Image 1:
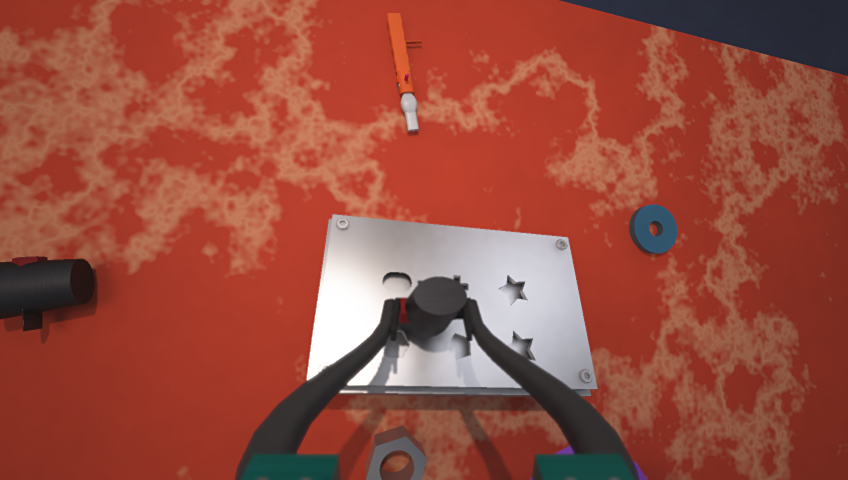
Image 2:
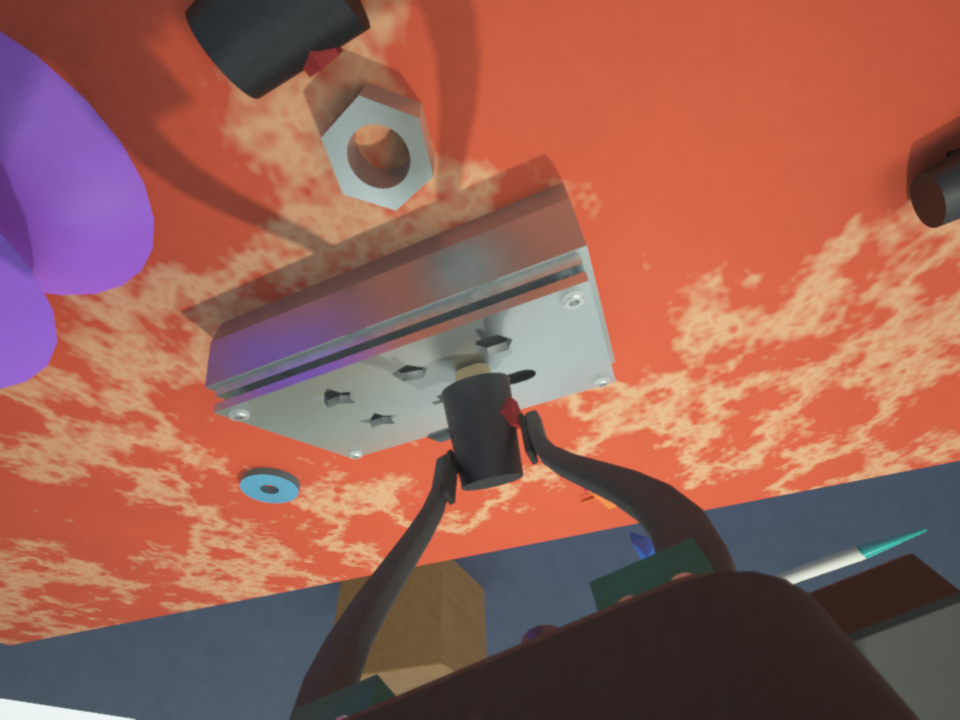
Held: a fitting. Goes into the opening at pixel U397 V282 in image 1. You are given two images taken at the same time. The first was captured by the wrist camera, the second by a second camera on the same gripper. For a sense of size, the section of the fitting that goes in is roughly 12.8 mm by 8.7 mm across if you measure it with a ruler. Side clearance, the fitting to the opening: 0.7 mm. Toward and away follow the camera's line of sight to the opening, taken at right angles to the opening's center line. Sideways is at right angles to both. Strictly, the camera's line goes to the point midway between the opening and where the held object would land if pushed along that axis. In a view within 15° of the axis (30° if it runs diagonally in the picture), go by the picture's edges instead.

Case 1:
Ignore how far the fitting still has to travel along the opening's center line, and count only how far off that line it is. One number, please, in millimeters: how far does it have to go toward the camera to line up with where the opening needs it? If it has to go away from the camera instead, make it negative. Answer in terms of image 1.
-11.1 mm

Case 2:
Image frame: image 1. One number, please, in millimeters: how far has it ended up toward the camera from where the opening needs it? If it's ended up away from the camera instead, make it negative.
+11.1 mm

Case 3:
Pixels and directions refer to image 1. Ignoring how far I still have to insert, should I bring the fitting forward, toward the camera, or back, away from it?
I should bring it back.

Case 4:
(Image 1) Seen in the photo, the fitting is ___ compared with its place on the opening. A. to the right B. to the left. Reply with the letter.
A

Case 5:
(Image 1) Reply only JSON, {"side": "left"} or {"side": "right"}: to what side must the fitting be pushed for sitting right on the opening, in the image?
{"side": "left"}

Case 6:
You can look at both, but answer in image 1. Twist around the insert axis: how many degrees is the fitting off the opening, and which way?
4.7°, counterclockwise

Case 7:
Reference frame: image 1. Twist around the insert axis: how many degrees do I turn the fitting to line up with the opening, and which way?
4.7°, clockwise

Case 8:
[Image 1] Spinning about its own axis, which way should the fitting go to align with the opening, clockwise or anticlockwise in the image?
It should go clockwise.

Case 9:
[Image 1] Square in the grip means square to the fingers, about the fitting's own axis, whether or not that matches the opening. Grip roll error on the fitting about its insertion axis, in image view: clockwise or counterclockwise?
counterclockwise
